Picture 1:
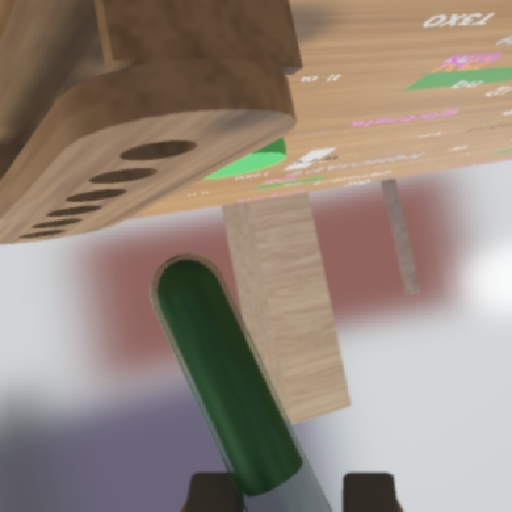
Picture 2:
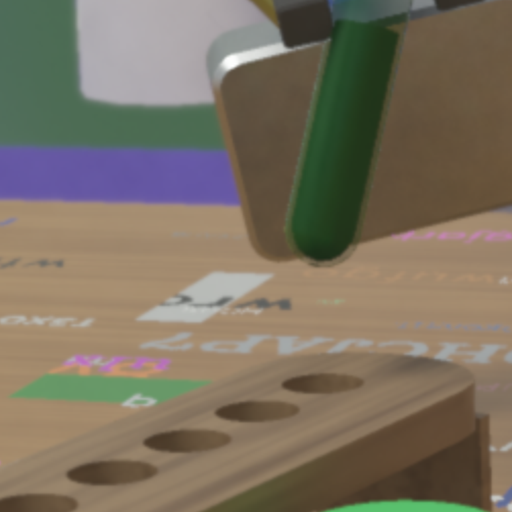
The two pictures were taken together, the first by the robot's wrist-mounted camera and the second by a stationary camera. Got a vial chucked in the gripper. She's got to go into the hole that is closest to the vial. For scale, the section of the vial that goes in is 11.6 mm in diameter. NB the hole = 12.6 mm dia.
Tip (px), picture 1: [173, 257]
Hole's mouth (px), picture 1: [159, 151]
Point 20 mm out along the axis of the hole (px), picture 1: [180, 270]
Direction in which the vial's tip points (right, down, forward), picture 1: [-0.44, -0.90, 0.09]
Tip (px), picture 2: [315, 265]
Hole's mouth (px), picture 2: [322, 383]
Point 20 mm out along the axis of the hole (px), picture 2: [317, 253]
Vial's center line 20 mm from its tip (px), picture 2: [343, 137]
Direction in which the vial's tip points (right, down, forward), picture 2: [-0.21, 0.97, 0.09]
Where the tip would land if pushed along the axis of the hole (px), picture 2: [319, 380]
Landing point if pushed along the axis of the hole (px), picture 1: [153, 149]
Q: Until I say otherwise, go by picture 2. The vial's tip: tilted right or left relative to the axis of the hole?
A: Left
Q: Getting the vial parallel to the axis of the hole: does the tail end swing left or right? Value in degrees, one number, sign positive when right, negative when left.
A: -14
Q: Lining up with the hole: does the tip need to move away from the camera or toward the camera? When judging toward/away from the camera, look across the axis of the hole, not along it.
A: Toward
